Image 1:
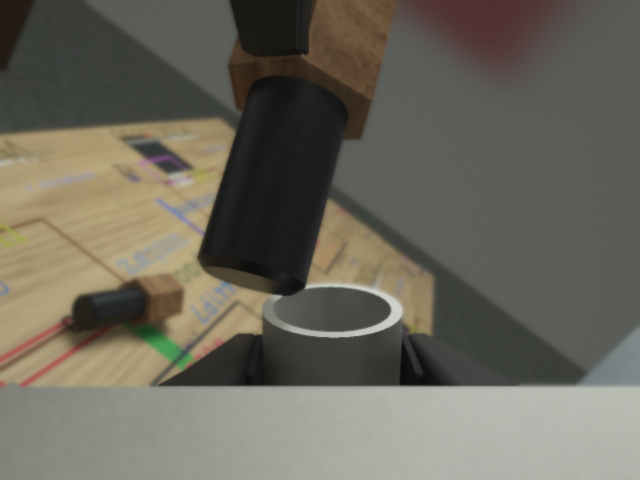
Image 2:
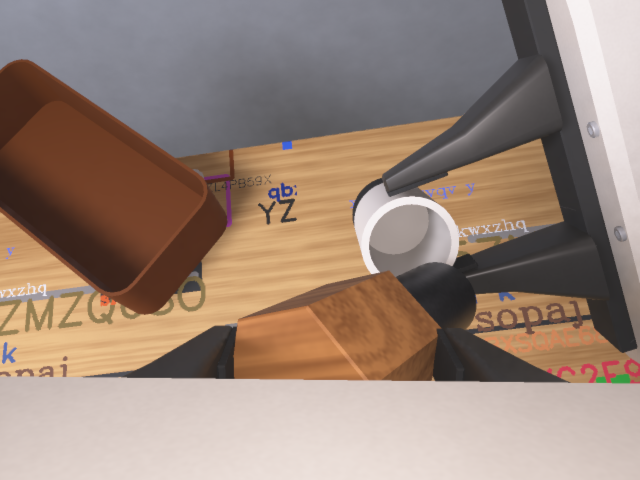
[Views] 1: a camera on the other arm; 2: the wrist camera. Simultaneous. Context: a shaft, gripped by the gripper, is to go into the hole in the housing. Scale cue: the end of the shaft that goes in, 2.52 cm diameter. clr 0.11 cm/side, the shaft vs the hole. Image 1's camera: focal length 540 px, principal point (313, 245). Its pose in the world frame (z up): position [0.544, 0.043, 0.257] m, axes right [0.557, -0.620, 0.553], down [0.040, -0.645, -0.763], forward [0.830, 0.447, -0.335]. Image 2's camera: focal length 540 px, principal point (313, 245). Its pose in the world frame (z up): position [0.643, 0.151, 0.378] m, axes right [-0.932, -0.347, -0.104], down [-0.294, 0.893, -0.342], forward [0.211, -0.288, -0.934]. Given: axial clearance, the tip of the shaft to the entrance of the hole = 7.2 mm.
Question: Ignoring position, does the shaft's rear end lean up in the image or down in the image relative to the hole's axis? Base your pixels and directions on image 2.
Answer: Up
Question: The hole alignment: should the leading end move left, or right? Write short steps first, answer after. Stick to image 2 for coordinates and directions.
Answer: Leading end at (440, 298), hole at (410, 244)
Gap along the axis ≈ 7.2 mm
Pushed straight in, it lands at (435, 291)
Its miss has a component of 28.2 px right
Scale that way ≈ 2.97 px/mm
Offset = 28.2 / 2.97 = 9.5 mm
Answer: Left
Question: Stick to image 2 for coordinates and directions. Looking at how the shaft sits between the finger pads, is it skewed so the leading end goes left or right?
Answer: Right
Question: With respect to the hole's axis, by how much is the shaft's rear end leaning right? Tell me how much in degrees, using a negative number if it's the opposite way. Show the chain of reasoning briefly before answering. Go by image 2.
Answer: Leading end at (440, 298)
50 mm back along its center line: (366, 345)
If it were straight, that would be at (485, 369)
The difference has a component of 113.3 px left
At about 4.08 px/mm, that's 113.3 / 4.08 = 27.8 mm
Its rear end leans asin(27.8 / 50) = 34° that way, so its leading end points right
Answer: -34
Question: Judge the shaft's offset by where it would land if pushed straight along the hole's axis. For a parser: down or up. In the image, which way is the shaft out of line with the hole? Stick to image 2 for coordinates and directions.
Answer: down
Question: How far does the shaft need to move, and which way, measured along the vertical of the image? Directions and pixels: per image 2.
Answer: 16.4 mm toward the top
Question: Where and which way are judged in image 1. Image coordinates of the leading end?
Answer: (248, 282)
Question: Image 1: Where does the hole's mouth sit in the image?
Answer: (331, 307)
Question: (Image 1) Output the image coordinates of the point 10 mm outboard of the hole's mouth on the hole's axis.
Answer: (332, 265)
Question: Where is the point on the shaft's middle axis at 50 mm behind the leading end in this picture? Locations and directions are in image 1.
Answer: (303, 89)
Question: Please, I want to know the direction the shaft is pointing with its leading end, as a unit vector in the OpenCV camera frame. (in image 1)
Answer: [-0.24, 0.94, -0.26]
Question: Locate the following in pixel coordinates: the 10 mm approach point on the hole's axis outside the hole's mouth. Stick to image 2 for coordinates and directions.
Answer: (415, 252)
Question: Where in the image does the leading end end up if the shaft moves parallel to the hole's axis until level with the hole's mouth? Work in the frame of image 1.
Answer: (249, 311)
